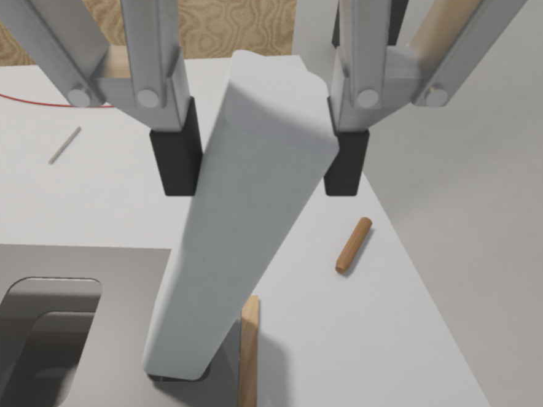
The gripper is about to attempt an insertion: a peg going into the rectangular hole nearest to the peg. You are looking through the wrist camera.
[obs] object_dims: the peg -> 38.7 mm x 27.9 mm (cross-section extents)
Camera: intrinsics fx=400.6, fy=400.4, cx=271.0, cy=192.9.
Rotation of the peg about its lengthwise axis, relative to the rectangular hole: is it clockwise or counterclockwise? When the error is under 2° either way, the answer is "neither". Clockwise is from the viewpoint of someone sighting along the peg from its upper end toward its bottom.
neither

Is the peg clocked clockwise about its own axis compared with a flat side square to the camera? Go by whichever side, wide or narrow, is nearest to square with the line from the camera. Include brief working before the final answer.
Across its bottom, its midline runs from (148,330) to (207,339)
Square to the camera, that would run from (151,324) to (205,346)
So it's rolled about 13° counterclockwise
Final answer: no

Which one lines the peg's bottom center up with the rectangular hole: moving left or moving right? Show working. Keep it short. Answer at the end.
Bottom at (178,335), rectangular hole at (183,339)
Gap along the axis ≈ 5.8 mm
Pushed straight in, it lands at (179,340)
Its miss has a component of 4.1 px left
Scale that way ≈ 2.16 px/mm
Offset = 4.1 / 2.16 = 1.9 mm
Final answer: right

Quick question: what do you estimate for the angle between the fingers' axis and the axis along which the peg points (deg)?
20
